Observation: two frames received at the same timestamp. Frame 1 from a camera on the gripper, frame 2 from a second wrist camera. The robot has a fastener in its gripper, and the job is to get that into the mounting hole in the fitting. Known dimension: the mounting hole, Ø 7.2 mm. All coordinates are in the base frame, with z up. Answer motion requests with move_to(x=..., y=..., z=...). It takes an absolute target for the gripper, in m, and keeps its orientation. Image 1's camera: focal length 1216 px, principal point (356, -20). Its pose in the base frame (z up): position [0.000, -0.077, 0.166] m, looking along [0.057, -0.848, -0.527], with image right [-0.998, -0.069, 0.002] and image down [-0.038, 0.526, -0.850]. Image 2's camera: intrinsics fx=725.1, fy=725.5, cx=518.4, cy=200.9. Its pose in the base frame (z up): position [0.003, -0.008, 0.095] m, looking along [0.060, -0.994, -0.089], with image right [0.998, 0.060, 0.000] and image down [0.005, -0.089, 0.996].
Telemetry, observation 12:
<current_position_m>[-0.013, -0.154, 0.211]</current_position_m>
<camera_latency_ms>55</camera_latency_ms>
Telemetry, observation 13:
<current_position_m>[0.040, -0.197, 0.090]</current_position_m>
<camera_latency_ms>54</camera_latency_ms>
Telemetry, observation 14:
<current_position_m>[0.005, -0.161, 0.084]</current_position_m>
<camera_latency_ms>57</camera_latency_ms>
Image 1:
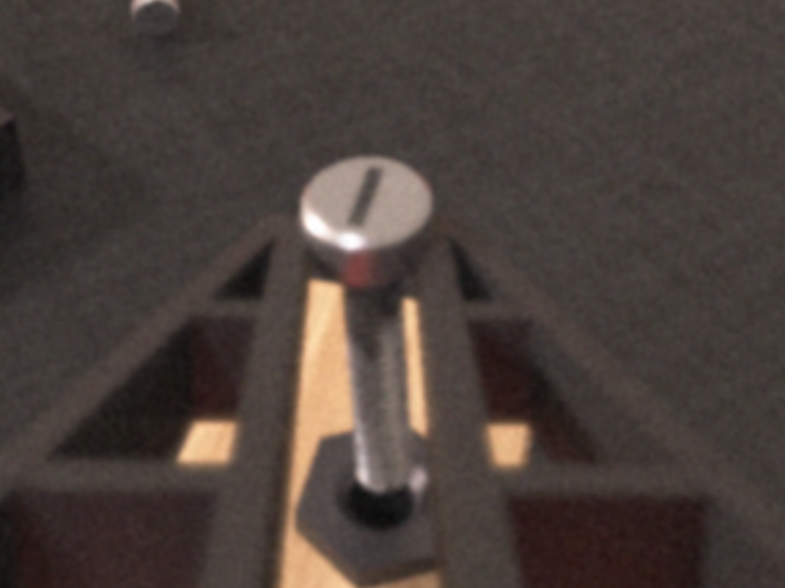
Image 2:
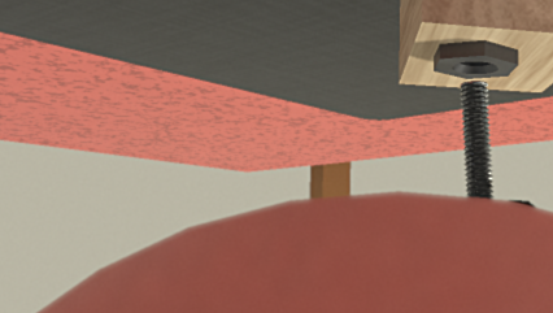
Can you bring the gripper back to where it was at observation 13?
move_to(x=0.040, y=-0.197, z=0.090)
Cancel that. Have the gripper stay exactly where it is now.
move_to(x=0.005, y=-0.161, z=0.084)
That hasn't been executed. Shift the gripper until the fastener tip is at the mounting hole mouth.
move_to(x=0.005, y=-0.161, z=0.081)
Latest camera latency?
57 ms
